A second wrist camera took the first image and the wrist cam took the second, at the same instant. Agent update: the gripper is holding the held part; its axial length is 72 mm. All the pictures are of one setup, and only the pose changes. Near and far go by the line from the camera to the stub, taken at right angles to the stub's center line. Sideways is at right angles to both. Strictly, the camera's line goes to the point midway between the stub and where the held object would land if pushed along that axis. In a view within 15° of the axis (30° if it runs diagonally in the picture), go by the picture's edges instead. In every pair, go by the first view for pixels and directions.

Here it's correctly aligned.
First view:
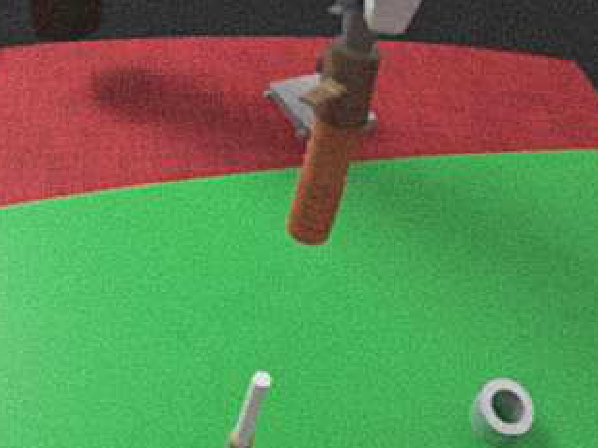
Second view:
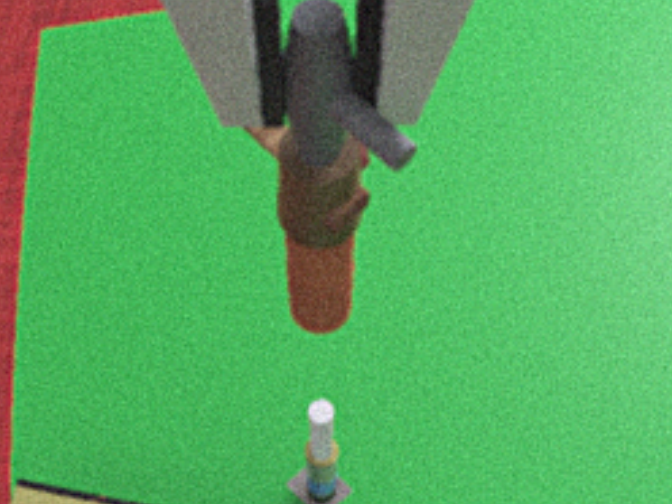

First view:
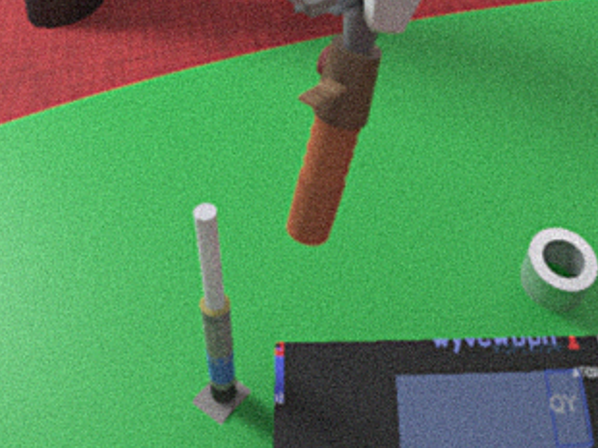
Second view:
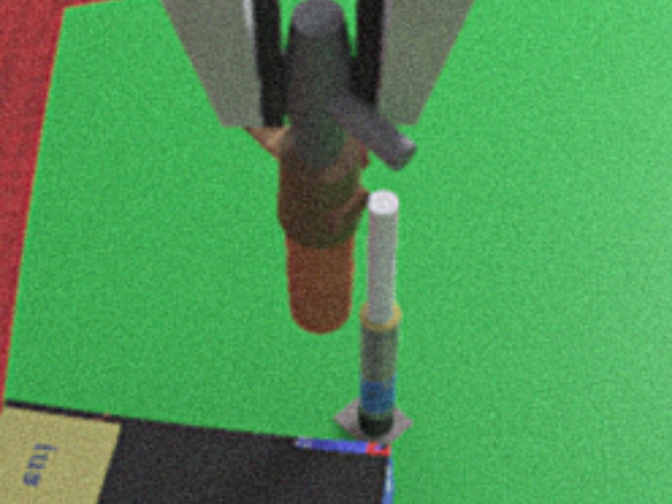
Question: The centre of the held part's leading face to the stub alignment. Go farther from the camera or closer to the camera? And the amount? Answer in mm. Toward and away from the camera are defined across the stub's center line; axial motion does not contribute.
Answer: 8 mm farther

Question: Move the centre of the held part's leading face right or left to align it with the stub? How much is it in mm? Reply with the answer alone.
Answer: 24 mm left
